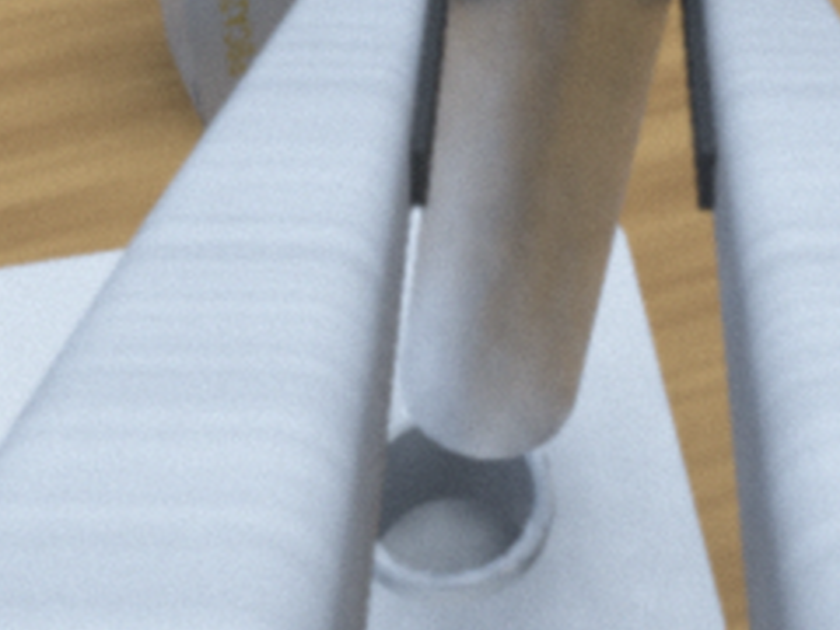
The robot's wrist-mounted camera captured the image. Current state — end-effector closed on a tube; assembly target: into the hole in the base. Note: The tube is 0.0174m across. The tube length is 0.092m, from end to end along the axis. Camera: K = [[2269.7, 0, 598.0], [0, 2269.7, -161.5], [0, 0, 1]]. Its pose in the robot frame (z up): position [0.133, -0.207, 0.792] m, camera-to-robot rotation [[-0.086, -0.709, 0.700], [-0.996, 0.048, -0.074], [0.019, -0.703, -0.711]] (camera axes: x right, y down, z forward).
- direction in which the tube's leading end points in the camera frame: [-0.13, 0.69, 0.71]
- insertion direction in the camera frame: [-0.02, 0.70, 0.71]

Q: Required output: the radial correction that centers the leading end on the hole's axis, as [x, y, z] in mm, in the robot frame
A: [-0.9, 4.4, 0.0]

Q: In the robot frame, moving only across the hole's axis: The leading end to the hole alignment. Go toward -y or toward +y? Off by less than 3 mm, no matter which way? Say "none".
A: +y
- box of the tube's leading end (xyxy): [399, 300, 578, 459]

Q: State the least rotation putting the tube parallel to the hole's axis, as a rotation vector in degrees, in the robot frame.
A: [-6, 1, 0]
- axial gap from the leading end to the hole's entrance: 19.6 mm

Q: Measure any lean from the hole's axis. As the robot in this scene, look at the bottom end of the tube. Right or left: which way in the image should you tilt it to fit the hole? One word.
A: right

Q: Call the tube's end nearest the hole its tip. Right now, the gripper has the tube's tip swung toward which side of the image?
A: Left
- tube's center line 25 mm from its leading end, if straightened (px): (485, 226)
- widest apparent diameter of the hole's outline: 172 px
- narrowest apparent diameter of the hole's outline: 155 px
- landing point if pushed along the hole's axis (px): (492, 480)
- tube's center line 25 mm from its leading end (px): (516, 228)

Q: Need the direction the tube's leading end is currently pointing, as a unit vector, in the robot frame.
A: [0.01, 0.11, -0.99]
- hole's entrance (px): (449, 490)
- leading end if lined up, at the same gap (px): (443, 388)
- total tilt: 6°
